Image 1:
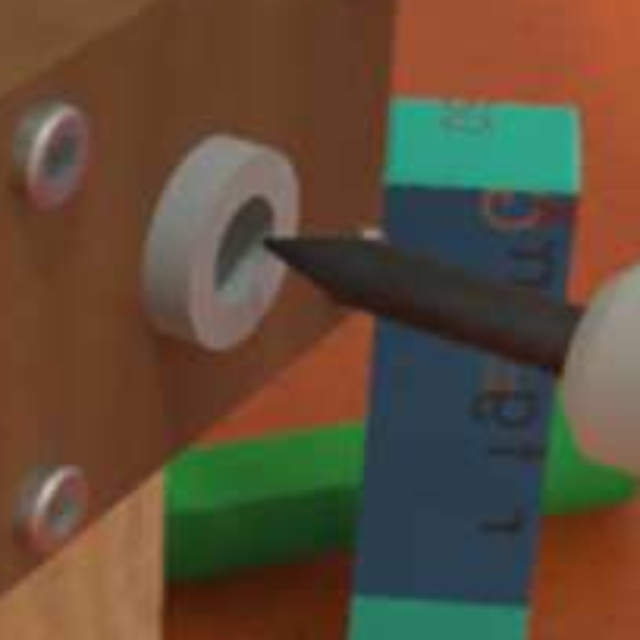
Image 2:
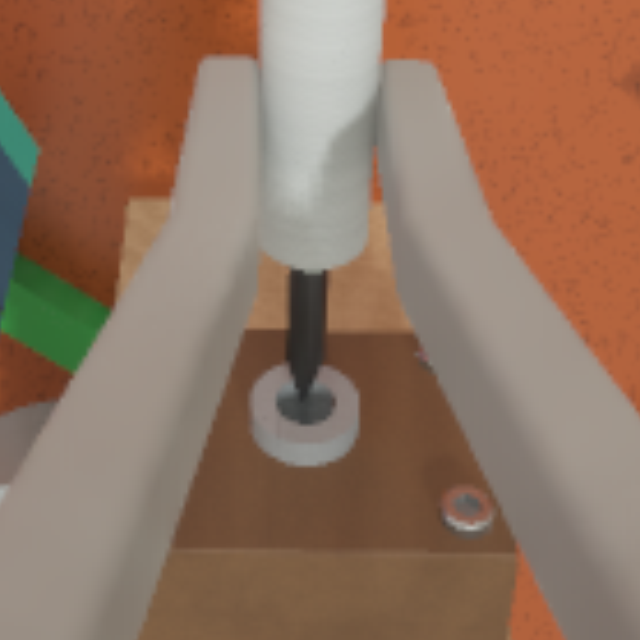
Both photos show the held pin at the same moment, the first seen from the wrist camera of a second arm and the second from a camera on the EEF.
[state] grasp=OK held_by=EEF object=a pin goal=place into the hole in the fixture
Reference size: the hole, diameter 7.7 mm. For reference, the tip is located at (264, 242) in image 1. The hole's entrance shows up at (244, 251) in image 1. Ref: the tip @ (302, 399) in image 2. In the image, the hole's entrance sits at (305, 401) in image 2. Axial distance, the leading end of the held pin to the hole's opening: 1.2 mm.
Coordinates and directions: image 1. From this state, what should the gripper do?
It's lined up and straight, so guide it straight in.
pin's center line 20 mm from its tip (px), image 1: (527, 327)
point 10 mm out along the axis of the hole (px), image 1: (372, 292)
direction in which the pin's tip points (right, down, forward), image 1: [-0.82, -0.36, 0.44]
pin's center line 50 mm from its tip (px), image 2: (319, 68)
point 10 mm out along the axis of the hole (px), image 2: (308, 342)
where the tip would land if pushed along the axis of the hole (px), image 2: (302, 406)
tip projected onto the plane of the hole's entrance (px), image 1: (248, 237)
